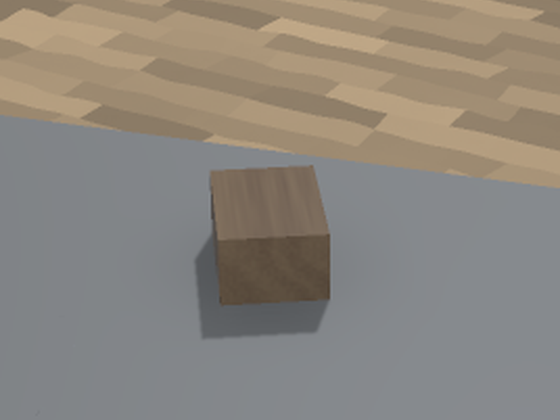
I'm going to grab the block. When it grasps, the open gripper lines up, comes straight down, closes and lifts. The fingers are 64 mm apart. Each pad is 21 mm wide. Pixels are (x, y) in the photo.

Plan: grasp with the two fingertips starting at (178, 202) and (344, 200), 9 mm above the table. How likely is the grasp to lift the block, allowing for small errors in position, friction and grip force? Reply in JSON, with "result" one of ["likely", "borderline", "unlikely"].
{"result": "borderline"}
